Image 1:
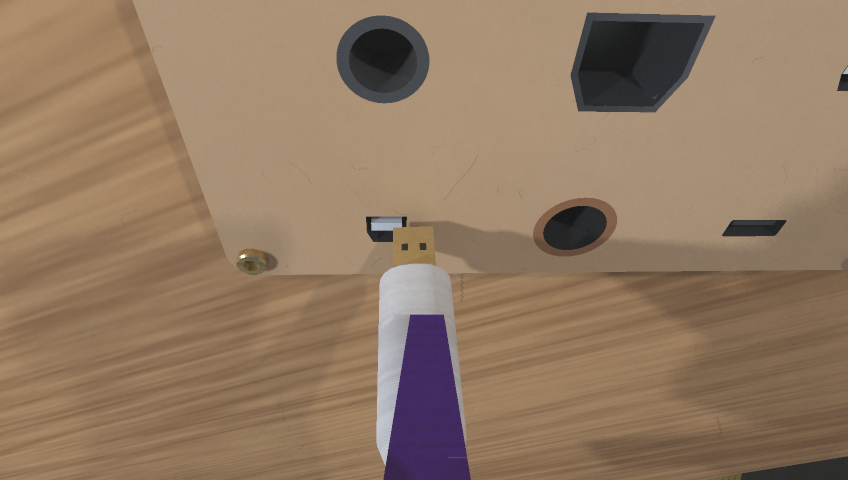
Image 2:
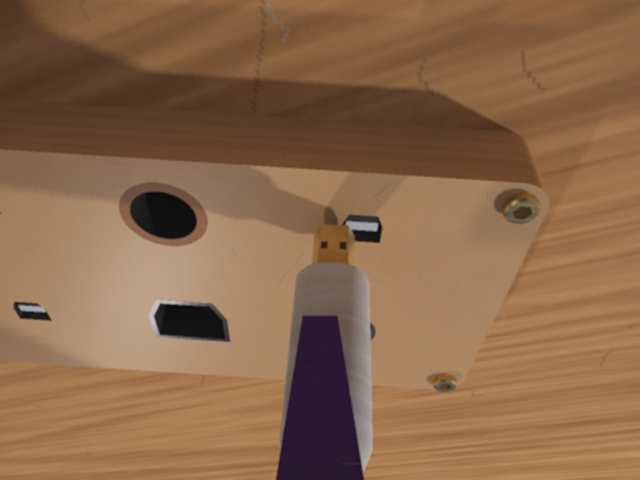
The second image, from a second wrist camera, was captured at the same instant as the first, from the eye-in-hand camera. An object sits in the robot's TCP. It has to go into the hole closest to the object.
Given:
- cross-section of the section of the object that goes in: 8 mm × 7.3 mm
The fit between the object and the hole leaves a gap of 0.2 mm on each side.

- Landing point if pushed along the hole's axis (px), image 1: (413, 229)
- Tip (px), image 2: (334, 236)
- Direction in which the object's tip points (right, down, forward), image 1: [-0.05, -0.73, 0.68]
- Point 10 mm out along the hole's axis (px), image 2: (362, 266)
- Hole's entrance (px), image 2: (361, 229)
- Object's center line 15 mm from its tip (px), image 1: (415, 296)
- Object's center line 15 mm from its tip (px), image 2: (331, 297)
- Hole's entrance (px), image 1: (386, 229)
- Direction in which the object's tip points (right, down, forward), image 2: [0.05, -0.72, 0.69]
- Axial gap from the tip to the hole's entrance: 2.7 mm
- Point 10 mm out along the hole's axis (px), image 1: (386, 265)
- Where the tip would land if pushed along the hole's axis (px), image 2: (334, 227)
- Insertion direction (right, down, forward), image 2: [0.05, -0.72, 0.69]
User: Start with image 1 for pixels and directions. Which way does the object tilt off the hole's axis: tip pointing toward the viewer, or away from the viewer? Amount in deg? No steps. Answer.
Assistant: 0°
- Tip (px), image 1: (413, 238)
